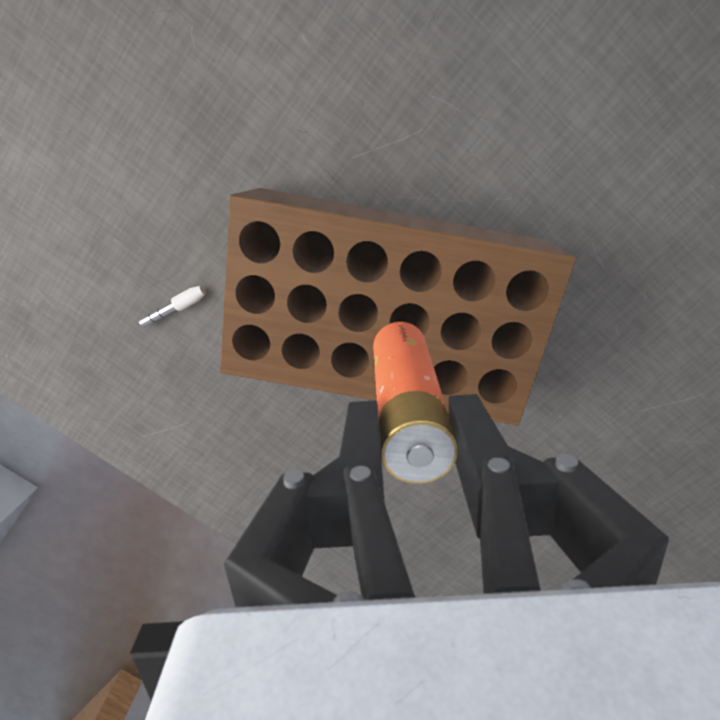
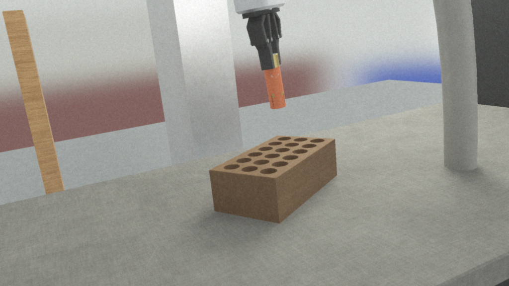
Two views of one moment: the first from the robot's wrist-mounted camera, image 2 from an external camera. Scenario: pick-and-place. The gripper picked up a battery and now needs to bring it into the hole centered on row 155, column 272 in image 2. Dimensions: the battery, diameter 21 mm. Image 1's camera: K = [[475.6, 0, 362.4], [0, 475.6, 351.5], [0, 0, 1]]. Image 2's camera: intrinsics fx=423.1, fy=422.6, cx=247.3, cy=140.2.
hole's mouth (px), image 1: (409, 322)
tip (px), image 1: (399, 345)
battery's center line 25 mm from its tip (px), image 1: (404, 375)
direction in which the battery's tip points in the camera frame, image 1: [-0.01, -0.43, 0.90]
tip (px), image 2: (278, 107)
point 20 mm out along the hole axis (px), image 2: (270, 141)
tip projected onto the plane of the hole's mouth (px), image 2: (282, 154)
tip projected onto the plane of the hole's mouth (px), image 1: (397, 299)
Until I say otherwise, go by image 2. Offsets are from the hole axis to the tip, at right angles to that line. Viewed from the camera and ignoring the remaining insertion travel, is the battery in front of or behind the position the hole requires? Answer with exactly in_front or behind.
behind
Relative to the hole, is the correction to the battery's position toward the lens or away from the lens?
Toward the lens
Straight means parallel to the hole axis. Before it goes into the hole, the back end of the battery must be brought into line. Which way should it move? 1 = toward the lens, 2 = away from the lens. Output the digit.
2
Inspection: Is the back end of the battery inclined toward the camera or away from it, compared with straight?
The back end is inclined 2° toward the camera.
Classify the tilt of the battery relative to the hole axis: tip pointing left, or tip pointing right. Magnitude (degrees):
4 deg right
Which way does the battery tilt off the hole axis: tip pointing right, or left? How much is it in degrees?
4 deg right
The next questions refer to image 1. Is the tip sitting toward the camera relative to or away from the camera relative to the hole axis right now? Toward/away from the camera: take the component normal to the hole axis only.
toward
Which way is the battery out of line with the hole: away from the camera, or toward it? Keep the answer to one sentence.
It is out of line toward the camera.
